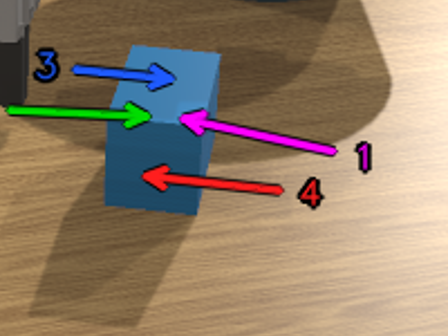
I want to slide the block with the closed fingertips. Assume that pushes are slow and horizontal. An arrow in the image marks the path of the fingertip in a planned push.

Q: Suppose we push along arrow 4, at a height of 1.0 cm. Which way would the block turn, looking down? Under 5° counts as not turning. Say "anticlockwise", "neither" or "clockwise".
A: clockwise
